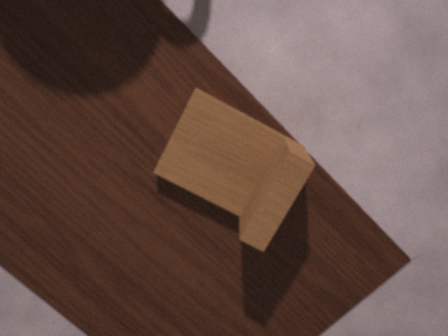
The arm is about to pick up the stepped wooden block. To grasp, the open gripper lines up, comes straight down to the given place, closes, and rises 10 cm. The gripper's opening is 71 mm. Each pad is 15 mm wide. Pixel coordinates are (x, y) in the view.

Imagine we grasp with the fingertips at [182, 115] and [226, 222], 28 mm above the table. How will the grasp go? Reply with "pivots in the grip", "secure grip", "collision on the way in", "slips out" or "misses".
collision on the way in
